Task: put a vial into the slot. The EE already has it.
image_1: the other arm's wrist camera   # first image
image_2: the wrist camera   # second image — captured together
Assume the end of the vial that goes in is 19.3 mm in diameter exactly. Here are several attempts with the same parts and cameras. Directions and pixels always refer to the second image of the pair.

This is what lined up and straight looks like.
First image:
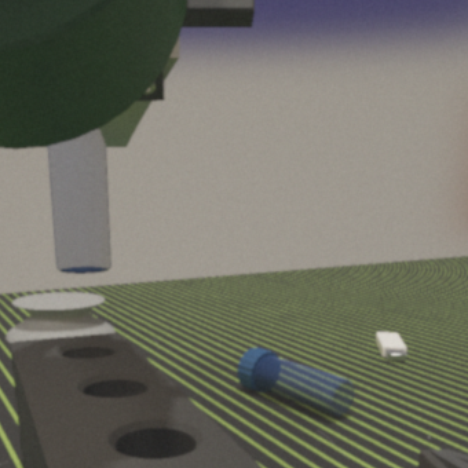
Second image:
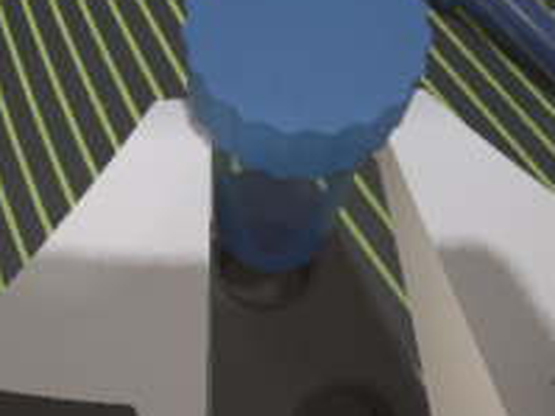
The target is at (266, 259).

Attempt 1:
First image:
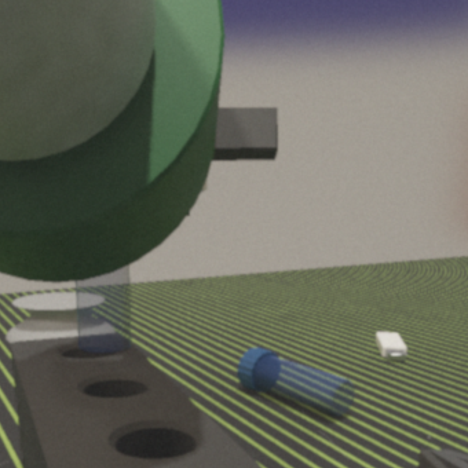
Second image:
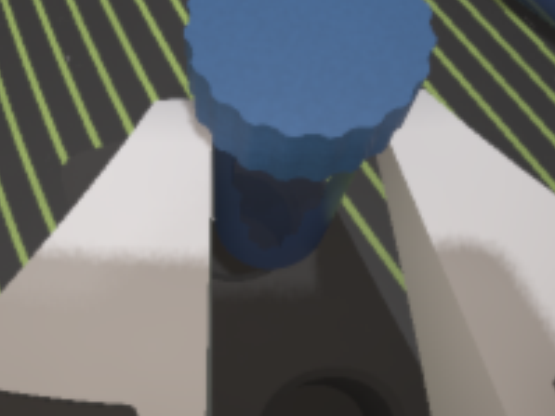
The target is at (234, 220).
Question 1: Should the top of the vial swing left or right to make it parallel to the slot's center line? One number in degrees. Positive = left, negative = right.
+1

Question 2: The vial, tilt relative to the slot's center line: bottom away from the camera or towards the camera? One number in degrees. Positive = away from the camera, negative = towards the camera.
0

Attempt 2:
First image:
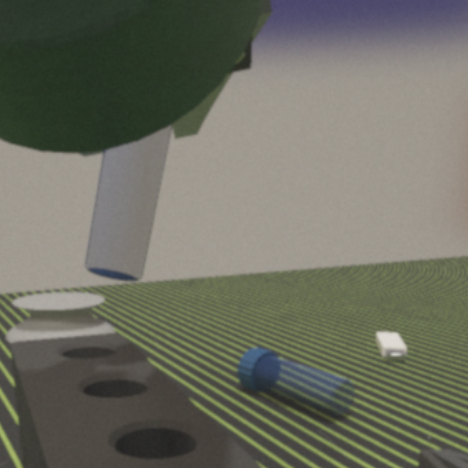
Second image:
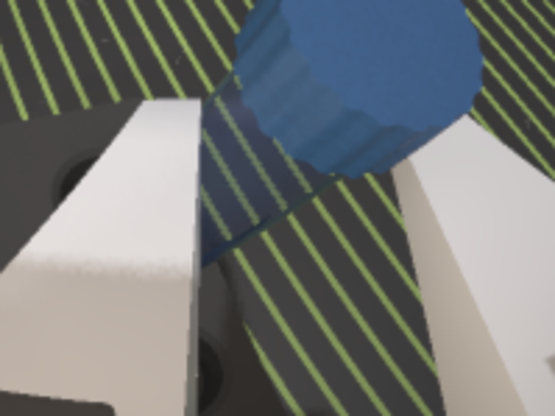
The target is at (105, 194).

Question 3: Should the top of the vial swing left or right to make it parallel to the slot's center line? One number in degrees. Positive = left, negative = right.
+13

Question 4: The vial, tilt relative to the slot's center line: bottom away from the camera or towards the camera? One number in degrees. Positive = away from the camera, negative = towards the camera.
-2

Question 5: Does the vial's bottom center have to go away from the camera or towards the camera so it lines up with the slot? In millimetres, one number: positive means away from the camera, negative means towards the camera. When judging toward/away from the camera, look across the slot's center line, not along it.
+12.8

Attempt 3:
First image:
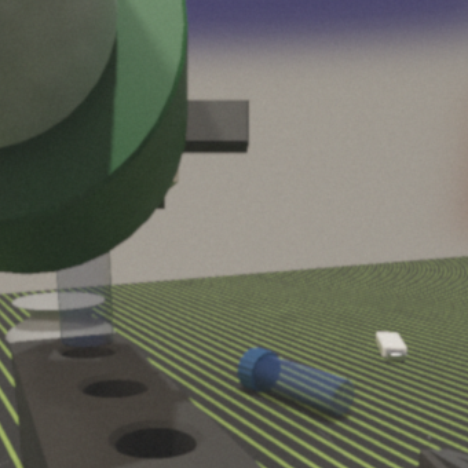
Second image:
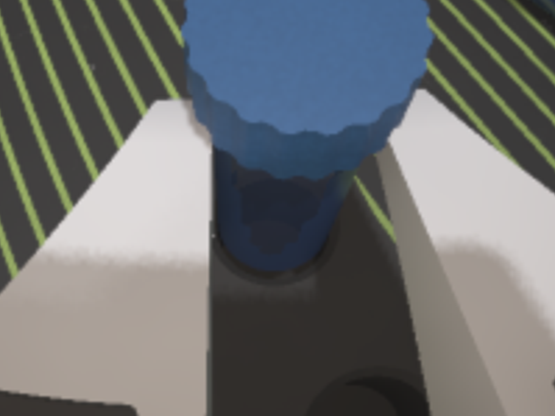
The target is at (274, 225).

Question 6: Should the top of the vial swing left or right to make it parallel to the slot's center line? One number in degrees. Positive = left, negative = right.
0

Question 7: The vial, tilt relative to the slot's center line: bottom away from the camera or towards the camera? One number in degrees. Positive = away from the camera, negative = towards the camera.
0

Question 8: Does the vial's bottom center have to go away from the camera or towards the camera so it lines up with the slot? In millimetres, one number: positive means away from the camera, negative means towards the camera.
+0.1

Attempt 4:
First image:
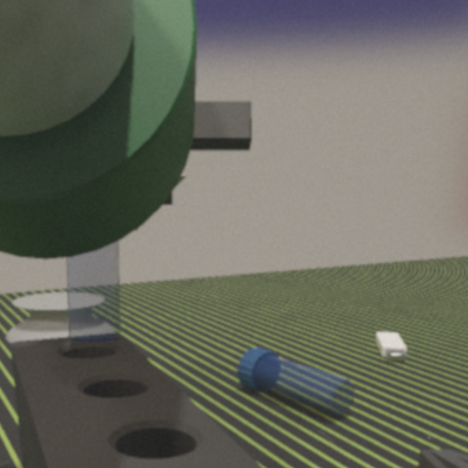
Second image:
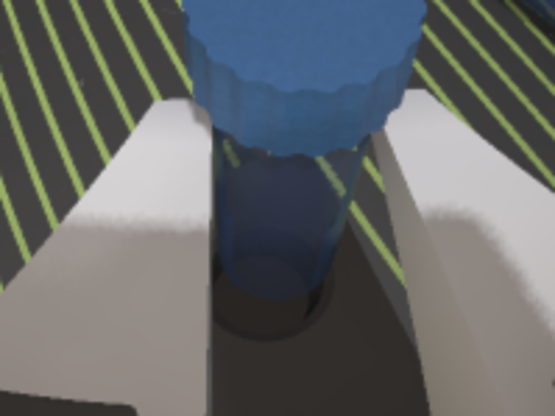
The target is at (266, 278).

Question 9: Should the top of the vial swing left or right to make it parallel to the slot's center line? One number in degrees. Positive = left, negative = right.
0

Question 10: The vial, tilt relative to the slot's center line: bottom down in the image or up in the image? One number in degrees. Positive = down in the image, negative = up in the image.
+10

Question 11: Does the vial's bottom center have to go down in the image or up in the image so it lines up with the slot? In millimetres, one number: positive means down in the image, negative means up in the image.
+4.5
